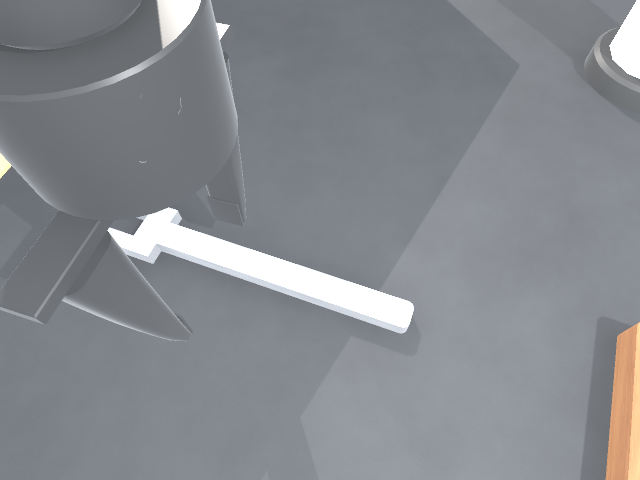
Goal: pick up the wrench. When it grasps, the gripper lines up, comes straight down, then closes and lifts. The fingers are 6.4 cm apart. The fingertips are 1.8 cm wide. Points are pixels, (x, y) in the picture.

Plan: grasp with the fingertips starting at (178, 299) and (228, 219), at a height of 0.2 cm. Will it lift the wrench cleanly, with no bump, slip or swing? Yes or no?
Yes
